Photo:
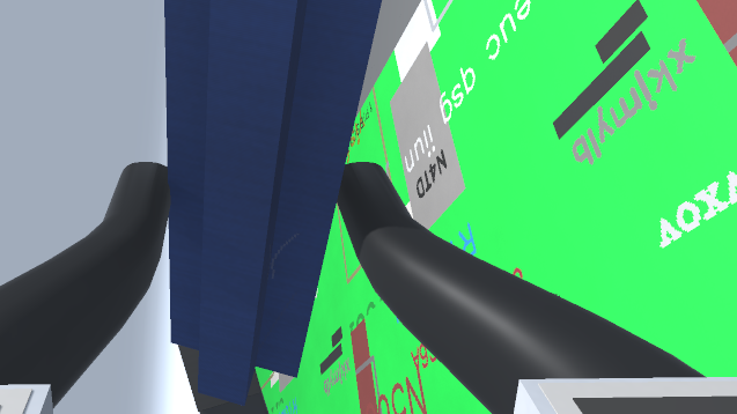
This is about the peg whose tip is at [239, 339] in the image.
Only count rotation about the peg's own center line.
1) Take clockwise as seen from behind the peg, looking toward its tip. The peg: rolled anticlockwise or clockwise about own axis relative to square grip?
Clockwise

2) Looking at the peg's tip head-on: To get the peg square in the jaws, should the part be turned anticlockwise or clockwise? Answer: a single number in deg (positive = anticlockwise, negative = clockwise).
-16

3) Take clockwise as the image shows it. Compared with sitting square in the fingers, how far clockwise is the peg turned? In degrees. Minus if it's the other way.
16
